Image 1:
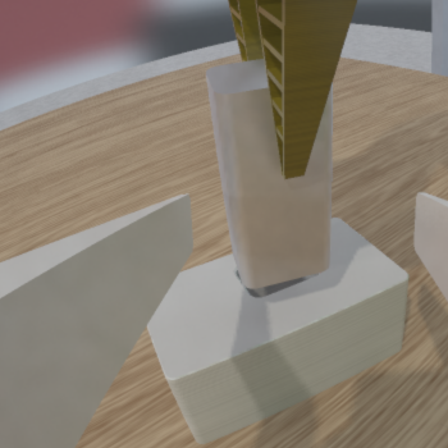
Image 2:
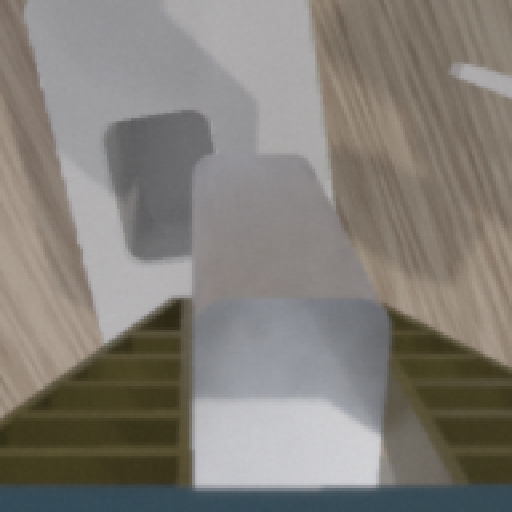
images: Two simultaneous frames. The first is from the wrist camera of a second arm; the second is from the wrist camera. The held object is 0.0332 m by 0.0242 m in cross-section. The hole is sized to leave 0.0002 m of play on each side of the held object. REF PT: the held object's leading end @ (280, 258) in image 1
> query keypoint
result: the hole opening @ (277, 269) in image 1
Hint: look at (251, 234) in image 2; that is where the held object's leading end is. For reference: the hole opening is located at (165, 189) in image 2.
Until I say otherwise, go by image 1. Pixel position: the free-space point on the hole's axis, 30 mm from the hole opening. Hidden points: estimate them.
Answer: (270, 210)
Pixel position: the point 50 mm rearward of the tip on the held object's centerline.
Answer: (271, 138)
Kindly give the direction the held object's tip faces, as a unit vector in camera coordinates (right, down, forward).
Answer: [0.02, 0.78, 0.63]
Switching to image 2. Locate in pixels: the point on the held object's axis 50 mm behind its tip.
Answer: (273, 342)
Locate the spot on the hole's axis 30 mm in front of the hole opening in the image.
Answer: (142, 232)
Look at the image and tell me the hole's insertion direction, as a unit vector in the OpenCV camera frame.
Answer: [0.12, -0.40, 0.91]
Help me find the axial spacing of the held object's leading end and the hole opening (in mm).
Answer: 21 mm
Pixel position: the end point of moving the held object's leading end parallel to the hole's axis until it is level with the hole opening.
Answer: (257, 203)
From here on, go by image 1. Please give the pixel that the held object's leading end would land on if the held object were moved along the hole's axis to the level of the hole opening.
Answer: (286, 300)
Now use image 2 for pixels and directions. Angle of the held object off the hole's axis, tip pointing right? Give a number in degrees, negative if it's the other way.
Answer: -7
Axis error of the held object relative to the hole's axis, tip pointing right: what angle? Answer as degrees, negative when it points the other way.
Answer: -7
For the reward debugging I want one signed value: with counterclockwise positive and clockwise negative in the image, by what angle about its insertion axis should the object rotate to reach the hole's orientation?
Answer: 10°
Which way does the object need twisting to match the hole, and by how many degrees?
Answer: Counterclockwise, 10°
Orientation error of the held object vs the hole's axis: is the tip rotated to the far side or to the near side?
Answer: Far side
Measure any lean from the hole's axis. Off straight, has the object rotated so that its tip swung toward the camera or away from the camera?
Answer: Away from the camera
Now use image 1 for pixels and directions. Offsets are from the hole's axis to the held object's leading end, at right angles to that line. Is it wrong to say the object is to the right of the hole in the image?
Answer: No
